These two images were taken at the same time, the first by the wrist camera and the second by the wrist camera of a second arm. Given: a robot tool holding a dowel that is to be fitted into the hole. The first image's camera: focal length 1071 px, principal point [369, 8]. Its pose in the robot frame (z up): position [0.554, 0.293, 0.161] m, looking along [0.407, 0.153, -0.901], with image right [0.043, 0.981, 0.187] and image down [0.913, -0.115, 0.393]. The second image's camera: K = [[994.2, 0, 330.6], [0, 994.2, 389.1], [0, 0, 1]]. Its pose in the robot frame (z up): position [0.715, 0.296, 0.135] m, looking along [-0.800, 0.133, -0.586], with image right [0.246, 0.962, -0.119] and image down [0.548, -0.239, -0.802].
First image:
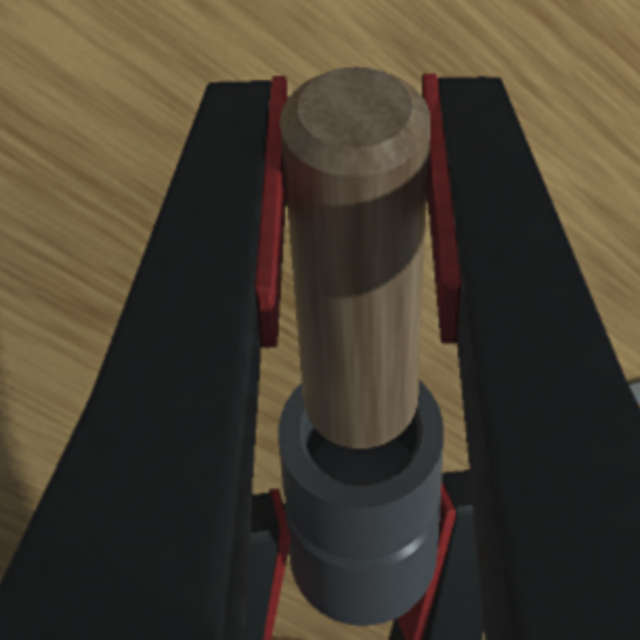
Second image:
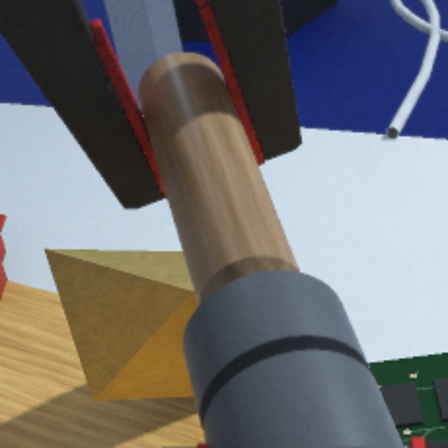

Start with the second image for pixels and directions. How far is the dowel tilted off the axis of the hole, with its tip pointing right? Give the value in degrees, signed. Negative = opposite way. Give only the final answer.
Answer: 0
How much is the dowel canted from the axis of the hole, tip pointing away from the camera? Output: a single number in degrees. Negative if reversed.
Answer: 5
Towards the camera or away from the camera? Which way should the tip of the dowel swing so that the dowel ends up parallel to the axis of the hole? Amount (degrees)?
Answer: towards, 5 degrees
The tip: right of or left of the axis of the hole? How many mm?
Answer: 0.0 mm
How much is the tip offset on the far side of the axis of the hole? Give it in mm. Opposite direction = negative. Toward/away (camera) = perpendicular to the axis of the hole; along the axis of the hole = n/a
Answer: -0.1
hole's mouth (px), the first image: [361, 428]
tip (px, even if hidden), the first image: [360, 401]
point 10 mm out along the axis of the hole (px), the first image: [360, 364]
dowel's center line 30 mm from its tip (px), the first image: [356, 192]
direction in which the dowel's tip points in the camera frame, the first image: [0.00, 0.77, 0.64]
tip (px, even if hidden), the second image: [255, 306]
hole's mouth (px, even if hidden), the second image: [265, 336]
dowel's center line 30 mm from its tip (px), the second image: [195, 130]
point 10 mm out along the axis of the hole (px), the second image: [244, 273]
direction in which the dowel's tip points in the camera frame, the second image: [0.28, 0.74, -0.61]
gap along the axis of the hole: 4.5 mm
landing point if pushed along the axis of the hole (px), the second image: [265, 336]
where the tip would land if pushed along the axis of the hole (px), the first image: [361, 429]
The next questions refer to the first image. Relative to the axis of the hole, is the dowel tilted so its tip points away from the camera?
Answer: yes
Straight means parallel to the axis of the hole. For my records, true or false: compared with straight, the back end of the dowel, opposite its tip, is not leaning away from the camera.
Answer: True
